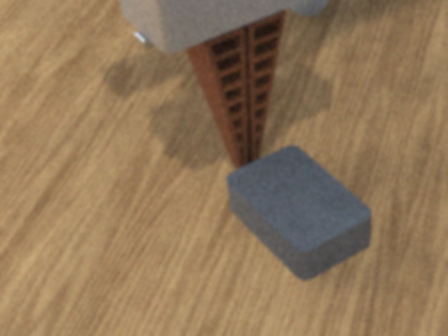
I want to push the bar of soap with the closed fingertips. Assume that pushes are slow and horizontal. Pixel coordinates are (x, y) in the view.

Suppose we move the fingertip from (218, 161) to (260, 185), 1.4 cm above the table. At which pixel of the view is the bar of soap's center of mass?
(298, 209)

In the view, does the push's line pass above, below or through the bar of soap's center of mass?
Through it

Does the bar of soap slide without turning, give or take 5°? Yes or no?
Yes
